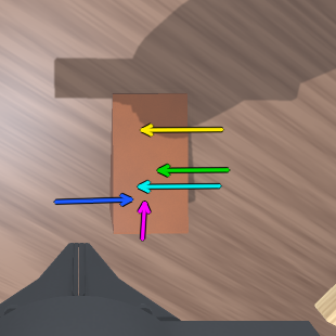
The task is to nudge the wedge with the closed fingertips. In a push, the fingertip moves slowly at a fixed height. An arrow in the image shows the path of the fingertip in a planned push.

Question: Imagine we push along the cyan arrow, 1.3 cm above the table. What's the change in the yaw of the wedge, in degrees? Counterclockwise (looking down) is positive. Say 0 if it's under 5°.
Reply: -29
